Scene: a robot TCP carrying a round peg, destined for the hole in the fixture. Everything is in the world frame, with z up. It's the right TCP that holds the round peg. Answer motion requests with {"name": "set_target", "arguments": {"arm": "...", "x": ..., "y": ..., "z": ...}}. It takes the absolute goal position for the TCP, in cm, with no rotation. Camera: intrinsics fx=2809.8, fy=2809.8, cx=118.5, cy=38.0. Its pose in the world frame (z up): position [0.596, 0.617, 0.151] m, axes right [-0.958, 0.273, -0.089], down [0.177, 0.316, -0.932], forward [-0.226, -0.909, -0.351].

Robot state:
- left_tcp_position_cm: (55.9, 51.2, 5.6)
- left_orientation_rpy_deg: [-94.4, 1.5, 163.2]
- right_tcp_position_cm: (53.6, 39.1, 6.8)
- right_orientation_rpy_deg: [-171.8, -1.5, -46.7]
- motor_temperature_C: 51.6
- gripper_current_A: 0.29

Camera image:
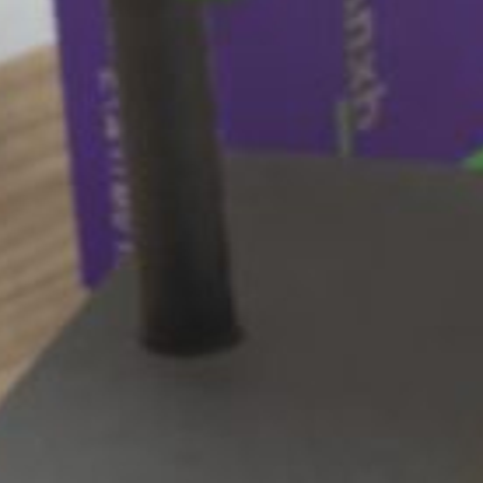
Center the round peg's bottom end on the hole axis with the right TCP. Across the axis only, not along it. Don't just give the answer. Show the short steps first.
Now at (53.6, 39.1, 6.8)
Move by (-0.2, -0.6, 0.0)
x: 53.6 - 0.2 = 53.4
y: 39.1 - 0.6 = 38.5
z: 6.8 + 0.0 = 6.8
Final answer: {"name": "set_target", "arguments": {"arm": "right", "x": 53.4, "y": 38.5, "z": 6.8}}
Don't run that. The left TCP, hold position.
{"name": "set_target", "arguments": {"arm": "left", "x": 55.9, "y": 51.2, "z": 5.6}}
